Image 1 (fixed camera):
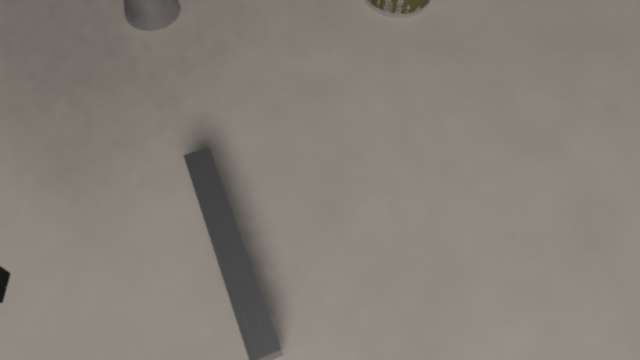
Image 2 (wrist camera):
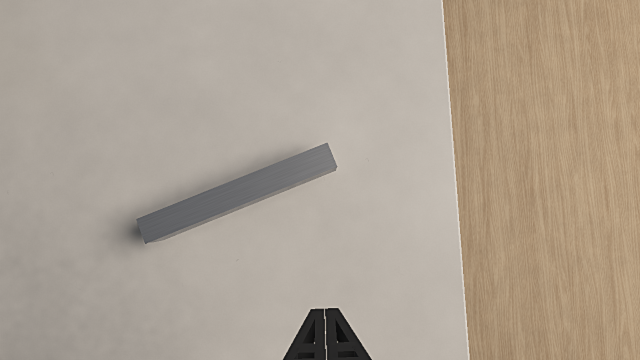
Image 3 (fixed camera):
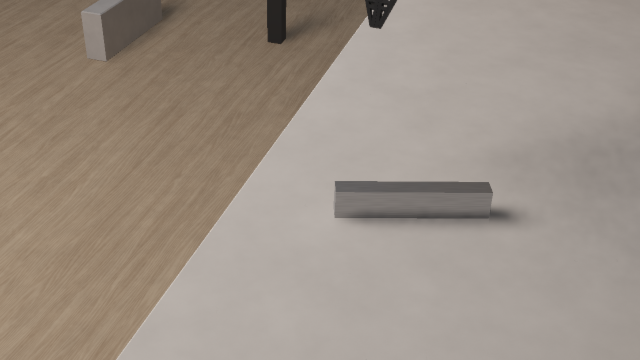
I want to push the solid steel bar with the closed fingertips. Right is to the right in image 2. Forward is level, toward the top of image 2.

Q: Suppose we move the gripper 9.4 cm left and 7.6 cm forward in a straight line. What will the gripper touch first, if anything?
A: Nothing
